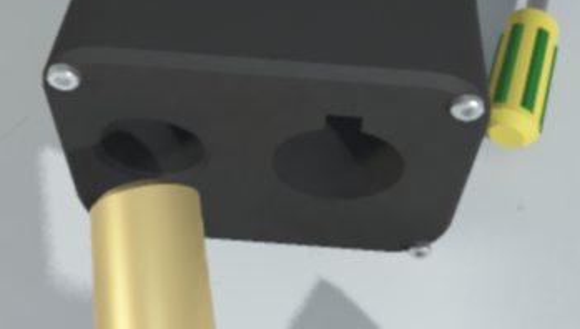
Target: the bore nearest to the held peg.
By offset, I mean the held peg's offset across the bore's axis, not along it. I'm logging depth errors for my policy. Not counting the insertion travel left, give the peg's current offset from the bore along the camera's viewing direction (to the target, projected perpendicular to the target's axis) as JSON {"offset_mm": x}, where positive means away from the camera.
{"offset_mm": -1}
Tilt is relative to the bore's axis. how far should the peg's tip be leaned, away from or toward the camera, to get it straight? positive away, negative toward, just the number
+6°
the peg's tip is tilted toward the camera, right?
yes
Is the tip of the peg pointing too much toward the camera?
Yes
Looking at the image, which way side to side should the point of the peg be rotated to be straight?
Right
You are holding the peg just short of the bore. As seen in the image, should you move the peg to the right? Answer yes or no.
No
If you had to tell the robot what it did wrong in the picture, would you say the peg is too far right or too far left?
I'd say it's too far right.
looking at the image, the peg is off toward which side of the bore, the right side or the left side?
the right side
